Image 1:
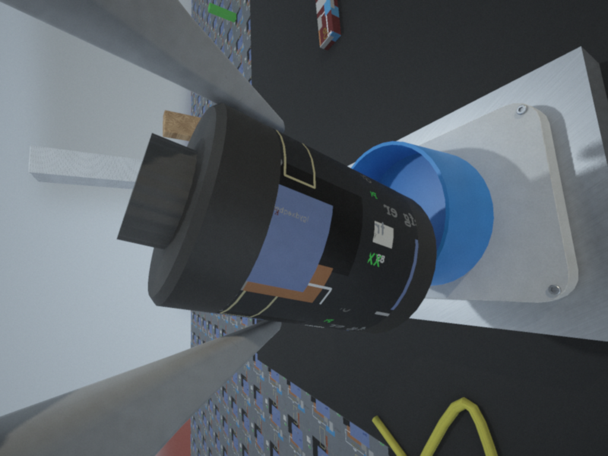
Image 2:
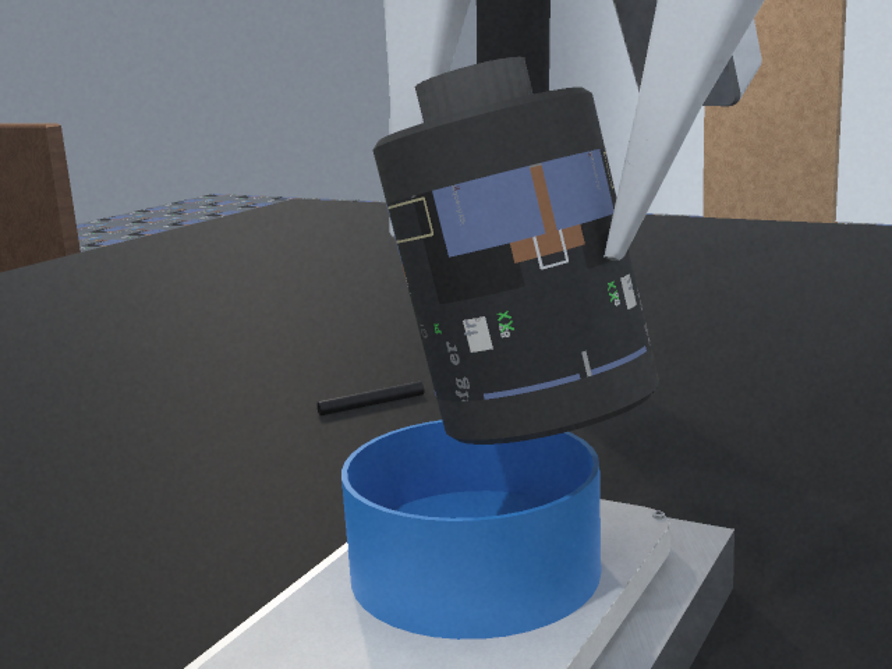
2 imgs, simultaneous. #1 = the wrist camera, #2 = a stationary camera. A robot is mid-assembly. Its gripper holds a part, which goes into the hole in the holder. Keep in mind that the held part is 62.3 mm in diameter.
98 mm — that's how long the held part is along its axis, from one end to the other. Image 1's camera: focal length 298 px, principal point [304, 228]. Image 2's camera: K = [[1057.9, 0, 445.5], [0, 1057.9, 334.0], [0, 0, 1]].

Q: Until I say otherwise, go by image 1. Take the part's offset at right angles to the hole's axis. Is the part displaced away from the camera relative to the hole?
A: No
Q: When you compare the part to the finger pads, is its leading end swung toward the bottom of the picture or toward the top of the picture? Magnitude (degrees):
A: down, 14°
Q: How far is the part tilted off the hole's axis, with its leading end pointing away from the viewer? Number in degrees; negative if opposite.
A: 1
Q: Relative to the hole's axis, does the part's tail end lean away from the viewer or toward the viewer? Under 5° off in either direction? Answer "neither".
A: neither
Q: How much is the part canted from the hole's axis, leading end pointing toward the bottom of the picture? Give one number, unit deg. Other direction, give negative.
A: 14
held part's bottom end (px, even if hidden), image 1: [375, 260]
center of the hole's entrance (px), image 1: [380, 216]
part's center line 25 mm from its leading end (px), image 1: [332, 247]
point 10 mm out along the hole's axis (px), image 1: [366, 215]
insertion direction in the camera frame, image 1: [0.85, 0.02, 0.53]
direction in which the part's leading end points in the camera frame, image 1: [0.82, 0.27, 0.51]
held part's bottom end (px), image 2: [552, 411]
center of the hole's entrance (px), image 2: [469, 463]
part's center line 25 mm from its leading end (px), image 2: [531, 327]
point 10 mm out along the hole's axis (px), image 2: [468, 431]
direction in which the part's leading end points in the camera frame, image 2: [0.24, 0.96, 0.12]
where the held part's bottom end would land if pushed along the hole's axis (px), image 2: [553, 463]
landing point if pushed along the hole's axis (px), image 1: [399, 259]
